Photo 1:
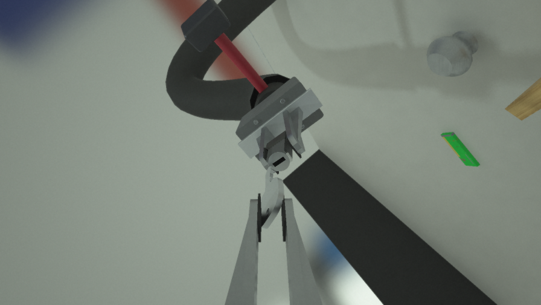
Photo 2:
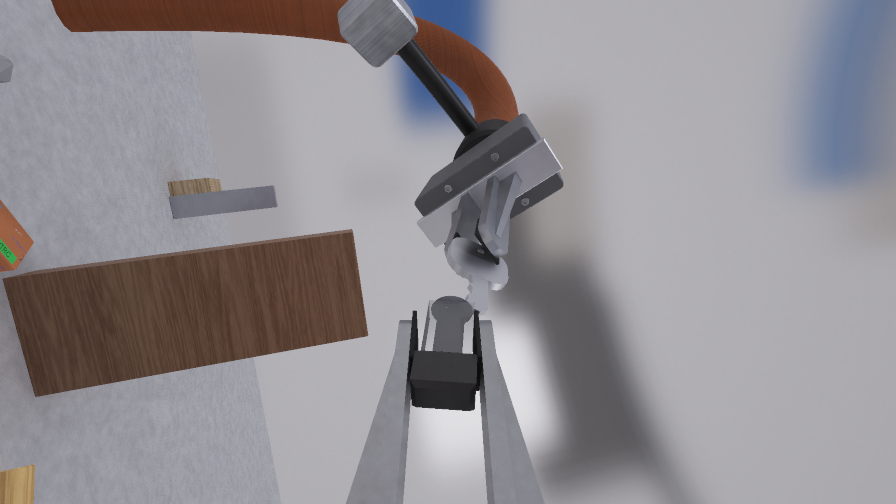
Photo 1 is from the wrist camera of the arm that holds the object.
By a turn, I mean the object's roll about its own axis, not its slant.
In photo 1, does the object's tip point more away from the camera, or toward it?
away
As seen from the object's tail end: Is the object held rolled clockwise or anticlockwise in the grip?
clockwise
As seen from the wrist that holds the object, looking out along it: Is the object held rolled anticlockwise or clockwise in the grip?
clockwise
